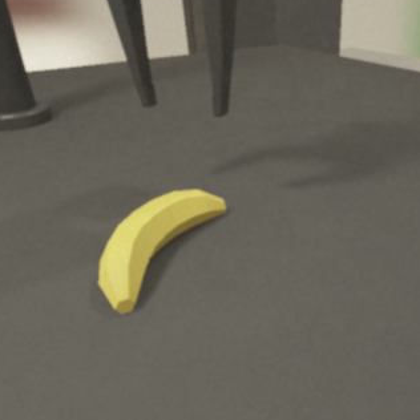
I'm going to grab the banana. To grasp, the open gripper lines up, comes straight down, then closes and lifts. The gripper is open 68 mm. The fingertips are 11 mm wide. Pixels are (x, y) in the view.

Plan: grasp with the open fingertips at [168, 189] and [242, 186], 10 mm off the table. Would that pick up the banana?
No.
